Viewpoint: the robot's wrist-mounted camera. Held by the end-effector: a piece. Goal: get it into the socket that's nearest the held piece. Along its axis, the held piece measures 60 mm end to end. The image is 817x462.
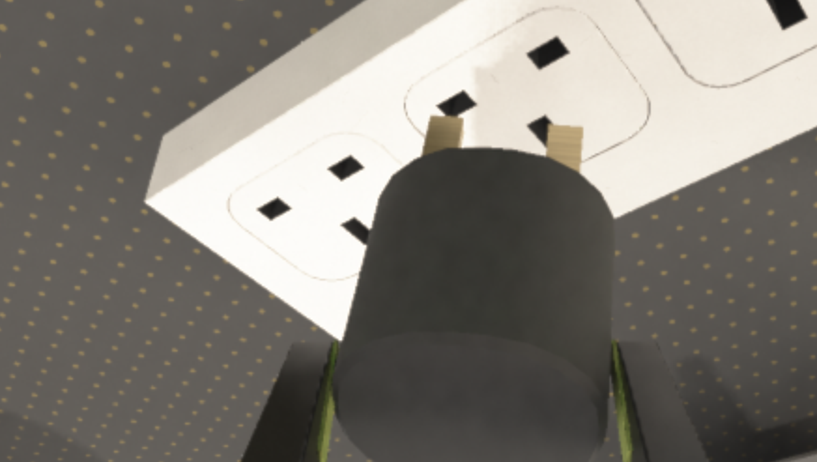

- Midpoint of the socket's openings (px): (527, 110)
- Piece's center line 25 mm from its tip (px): (491, 261)
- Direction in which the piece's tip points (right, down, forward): [0.12, -0.78, 0.61]
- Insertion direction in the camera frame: [0.01, -0.81, 0.59]
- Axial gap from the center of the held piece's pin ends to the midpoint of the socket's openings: 17.5 mm
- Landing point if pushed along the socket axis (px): (503, 106)
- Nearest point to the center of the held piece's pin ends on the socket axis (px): (529, 170)

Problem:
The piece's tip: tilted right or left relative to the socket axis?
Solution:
Right

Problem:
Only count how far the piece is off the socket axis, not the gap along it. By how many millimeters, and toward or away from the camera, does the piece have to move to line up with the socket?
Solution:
1.4 mm away from the camera.

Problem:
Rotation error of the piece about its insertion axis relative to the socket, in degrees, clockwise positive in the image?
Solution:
+35.8

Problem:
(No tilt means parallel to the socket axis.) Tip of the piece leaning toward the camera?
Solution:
No

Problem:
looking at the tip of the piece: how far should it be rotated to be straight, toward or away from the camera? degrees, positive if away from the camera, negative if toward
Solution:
-2.3°
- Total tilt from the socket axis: 6.7°
